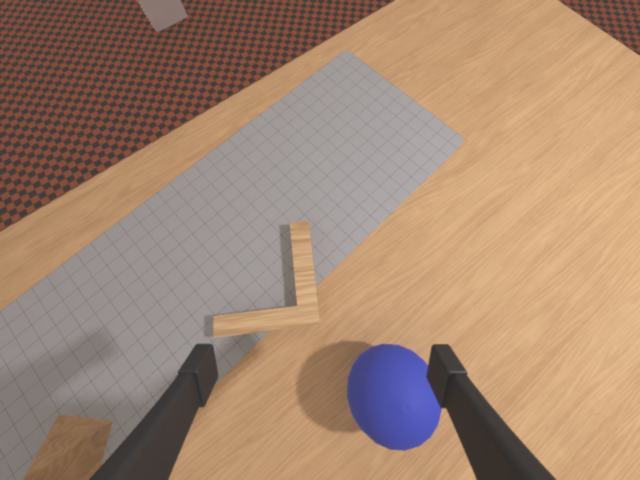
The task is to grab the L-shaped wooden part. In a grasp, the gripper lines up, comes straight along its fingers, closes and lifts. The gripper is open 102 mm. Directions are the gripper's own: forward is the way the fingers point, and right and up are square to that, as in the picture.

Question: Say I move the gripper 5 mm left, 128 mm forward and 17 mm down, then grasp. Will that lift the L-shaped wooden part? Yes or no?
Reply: Yes

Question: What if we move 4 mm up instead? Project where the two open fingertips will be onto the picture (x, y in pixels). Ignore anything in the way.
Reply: (215, 354) and (429, 354)

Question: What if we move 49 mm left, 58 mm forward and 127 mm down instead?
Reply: (206, 424) and (324, 424)
